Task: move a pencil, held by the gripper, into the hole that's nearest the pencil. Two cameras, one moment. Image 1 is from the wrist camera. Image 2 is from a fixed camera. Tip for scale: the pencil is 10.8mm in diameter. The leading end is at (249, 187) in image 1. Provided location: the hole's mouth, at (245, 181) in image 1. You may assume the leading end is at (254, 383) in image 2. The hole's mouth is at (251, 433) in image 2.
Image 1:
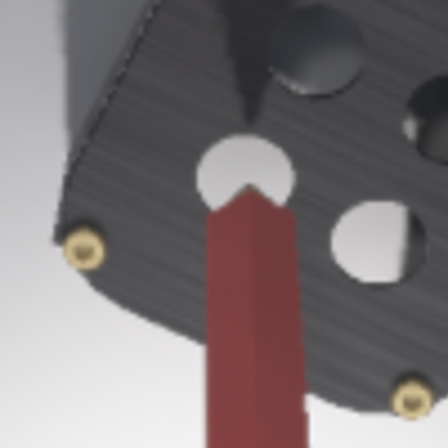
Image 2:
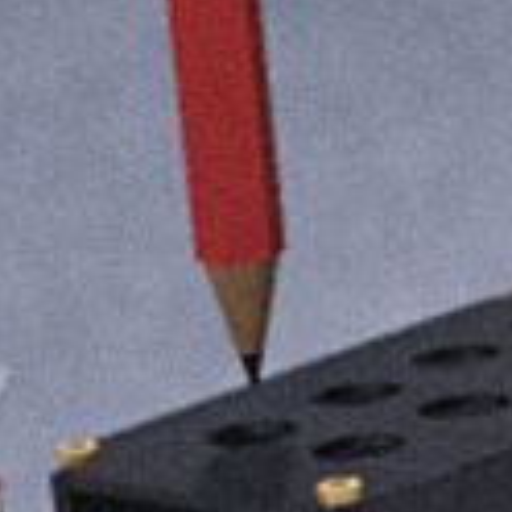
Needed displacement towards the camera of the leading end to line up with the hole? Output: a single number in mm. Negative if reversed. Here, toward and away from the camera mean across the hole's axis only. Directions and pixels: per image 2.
1.3
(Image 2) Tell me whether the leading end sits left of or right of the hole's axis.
Right
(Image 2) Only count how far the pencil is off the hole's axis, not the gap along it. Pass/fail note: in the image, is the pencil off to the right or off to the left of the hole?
Off to the right
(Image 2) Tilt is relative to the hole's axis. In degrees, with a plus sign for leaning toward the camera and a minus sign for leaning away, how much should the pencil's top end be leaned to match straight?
+2°
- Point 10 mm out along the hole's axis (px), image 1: (244, 216)
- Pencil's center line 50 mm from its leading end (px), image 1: (254, 374)
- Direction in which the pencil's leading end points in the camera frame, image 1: [-0.02, -0.42, 0.91]
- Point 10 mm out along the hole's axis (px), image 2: (240, 348)
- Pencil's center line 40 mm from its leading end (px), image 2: (217, 33)
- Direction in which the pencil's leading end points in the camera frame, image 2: [0.11, 0.95, 0.31]
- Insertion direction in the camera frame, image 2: [0.14, 0.93, 0.33]
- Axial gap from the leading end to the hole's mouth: 5.5 mm
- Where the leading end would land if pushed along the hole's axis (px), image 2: (260, 429)
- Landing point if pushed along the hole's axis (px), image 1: (249, 168)
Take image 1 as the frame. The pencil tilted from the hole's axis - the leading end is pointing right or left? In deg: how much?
Left, 1°
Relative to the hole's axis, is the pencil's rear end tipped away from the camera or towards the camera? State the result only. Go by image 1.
Towards
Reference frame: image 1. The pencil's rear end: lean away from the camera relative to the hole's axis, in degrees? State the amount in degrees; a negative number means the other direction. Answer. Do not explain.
-2
